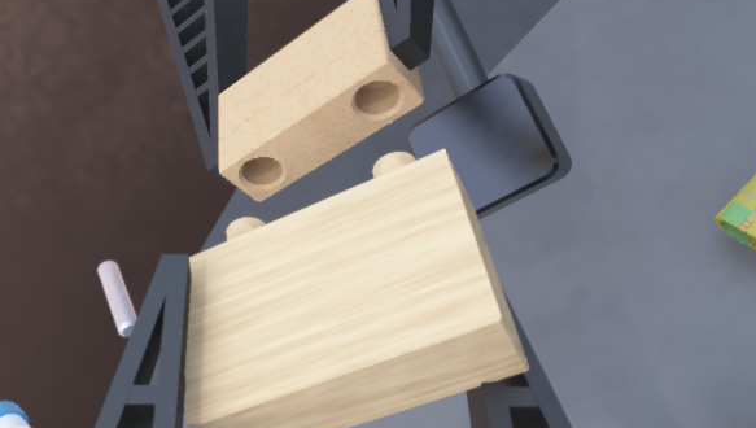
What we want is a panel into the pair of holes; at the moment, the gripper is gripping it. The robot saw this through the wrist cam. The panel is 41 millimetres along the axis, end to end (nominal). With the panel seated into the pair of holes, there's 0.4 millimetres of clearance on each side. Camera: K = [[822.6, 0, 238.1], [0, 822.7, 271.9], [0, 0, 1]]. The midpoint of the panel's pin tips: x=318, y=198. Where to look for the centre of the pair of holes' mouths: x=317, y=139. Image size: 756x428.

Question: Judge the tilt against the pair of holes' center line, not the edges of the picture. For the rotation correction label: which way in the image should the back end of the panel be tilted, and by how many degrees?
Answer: Left, 3°
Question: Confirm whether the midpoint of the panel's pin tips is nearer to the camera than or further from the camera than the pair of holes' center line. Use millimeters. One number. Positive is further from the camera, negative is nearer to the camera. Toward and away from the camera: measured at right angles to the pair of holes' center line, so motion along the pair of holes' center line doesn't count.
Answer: -6.1
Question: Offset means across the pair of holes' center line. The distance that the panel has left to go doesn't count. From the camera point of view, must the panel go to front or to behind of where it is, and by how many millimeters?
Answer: To behind, 6.1 mm
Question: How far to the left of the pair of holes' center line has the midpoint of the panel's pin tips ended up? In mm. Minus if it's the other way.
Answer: 1.0
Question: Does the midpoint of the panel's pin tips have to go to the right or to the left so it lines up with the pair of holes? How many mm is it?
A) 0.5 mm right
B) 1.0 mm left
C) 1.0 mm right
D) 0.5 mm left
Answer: C
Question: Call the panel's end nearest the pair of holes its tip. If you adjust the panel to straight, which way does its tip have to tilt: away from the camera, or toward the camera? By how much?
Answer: Toward the camera, 2 degrees
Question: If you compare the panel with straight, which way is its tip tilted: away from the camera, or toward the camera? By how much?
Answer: Away from the camera, 2 degrees
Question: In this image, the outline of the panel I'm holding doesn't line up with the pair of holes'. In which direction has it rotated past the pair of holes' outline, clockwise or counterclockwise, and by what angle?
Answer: Clockwise, 13°.
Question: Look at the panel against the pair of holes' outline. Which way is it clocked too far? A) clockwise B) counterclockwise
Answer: A
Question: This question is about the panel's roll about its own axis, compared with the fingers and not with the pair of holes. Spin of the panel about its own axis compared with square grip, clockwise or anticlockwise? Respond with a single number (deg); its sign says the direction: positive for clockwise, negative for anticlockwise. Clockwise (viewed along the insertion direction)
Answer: -28
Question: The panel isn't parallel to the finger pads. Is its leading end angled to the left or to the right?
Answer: left
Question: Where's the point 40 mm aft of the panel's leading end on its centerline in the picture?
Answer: x=353, y=395
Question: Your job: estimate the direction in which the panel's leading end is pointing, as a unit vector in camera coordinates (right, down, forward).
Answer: [-0.07, -0.77, 0.63]
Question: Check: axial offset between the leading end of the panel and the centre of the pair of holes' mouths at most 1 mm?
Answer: no
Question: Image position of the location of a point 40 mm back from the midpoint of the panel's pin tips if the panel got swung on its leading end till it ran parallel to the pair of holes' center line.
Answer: x=338, y=401
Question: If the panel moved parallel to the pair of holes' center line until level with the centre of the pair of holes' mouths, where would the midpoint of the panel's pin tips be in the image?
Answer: x=309, y=116
